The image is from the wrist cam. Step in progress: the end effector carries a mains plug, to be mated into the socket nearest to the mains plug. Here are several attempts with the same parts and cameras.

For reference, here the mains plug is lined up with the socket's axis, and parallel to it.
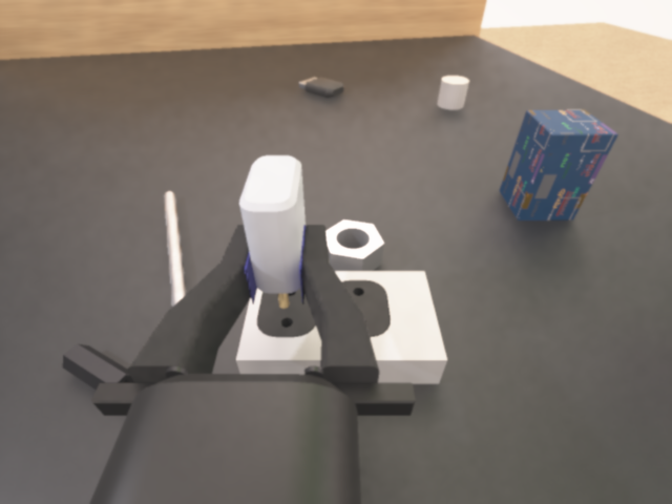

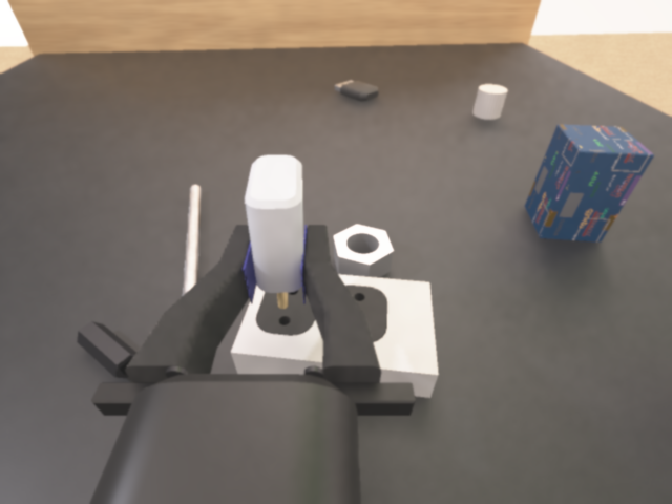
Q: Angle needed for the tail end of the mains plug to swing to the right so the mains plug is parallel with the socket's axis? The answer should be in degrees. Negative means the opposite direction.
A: -2
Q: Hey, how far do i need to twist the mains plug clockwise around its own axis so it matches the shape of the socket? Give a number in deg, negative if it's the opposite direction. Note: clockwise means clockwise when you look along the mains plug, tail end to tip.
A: +11
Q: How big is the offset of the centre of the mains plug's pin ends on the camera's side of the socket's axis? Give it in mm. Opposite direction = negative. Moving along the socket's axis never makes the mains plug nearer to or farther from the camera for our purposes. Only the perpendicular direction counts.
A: +3.3
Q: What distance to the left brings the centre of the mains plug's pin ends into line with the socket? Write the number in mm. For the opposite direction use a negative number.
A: -1.4
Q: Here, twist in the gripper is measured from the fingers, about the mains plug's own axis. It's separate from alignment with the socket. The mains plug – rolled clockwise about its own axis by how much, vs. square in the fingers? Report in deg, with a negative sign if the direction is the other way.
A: -4
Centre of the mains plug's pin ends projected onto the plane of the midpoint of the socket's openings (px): (286, 310)
